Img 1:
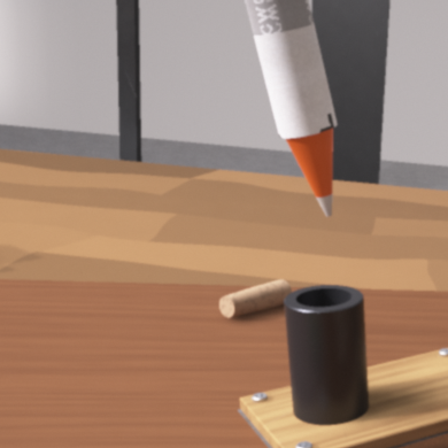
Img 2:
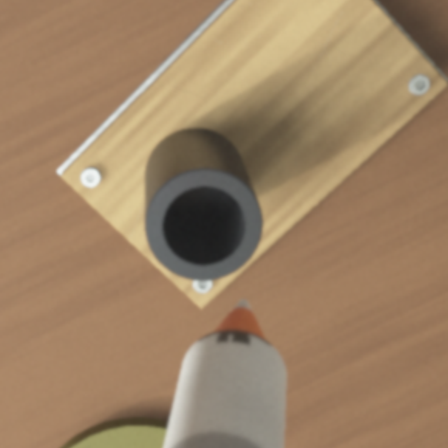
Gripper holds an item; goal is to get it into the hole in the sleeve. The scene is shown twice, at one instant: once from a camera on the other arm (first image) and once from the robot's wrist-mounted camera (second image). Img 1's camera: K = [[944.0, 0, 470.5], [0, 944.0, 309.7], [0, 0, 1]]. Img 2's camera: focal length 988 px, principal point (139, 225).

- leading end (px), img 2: (243, 303)
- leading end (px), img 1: (329, 215)
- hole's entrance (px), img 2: (203, 226)
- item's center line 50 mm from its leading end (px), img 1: (289, 50)
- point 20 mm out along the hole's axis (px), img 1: (320, 238)
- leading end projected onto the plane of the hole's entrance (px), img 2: (230, 251)
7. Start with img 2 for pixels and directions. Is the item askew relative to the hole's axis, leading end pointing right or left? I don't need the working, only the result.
right
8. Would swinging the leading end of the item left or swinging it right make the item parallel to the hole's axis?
left
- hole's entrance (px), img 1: (324, 297)
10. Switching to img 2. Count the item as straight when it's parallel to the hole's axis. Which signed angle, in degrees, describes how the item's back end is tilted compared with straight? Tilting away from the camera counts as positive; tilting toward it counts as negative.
+2°
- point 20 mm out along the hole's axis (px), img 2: (210, 258)
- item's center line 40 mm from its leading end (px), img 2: (227, 420)
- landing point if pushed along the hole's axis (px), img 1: (334, 304)
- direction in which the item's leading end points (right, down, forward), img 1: [0.17, 0.91, 0.38]
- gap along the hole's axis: 29.1 mm
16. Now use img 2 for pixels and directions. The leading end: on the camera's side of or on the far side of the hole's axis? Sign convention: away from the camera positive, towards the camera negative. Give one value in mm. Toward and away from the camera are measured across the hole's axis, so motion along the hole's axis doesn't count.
+6.8
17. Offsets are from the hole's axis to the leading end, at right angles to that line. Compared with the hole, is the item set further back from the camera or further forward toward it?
Further back
